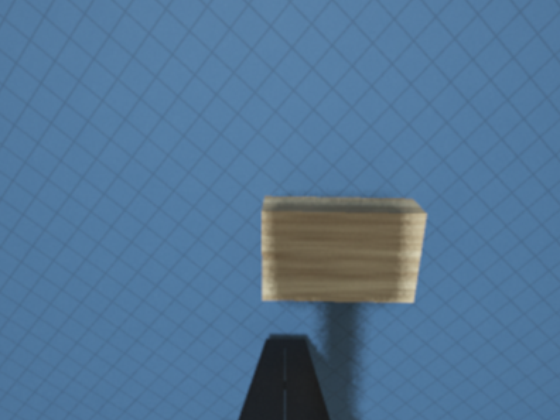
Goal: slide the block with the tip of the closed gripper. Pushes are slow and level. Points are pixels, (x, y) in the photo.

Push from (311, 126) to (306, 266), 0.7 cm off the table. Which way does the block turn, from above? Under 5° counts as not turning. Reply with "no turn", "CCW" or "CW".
CCW
